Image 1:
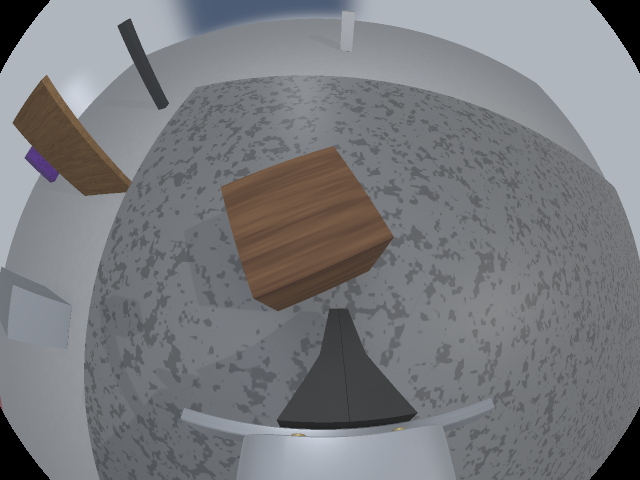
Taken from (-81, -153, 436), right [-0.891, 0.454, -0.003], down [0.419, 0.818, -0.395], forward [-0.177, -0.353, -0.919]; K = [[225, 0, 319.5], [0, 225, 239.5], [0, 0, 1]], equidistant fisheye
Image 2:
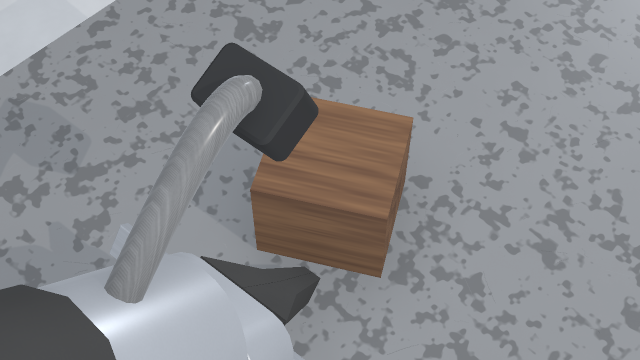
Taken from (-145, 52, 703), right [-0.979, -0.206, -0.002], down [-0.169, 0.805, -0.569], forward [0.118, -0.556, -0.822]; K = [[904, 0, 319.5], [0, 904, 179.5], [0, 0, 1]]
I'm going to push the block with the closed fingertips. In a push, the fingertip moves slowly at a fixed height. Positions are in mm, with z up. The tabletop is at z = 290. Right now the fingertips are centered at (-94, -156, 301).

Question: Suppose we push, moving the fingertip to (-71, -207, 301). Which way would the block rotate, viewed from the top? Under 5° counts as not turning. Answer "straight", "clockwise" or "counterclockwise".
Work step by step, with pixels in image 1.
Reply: The push goes from (337, 316) to (267, 260).
In image 1, it goes mostly left.
The center of mass is at (303, 233). Projected to the push's height, it's at (305, 244).
The push's line passes below the center of mass.
Pushing left, below the center of mass, turns it clockwise.
Answer: clockwise
